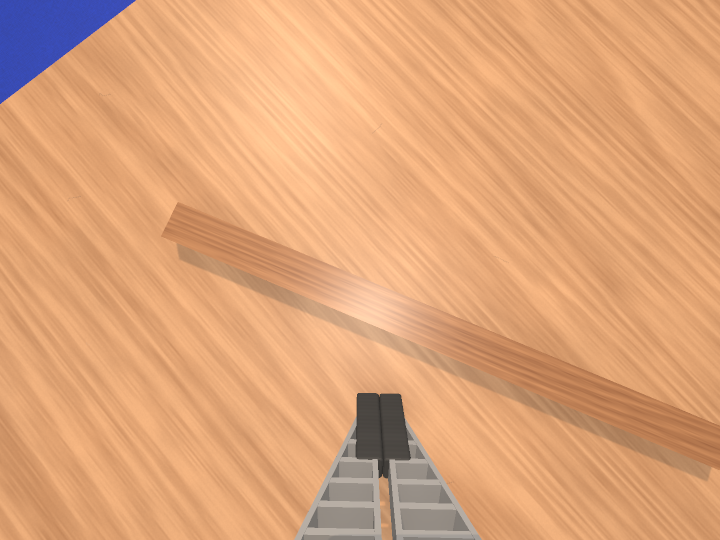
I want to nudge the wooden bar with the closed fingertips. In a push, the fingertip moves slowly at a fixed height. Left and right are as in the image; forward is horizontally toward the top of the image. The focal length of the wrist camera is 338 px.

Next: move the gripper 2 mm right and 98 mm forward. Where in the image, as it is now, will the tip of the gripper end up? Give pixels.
(381, 192)

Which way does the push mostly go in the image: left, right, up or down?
up

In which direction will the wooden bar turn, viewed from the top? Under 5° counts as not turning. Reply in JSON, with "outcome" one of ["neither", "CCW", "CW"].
{"outcome": "CW"}

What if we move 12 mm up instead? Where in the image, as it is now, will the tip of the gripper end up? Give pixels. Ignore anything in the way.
(380, 409)
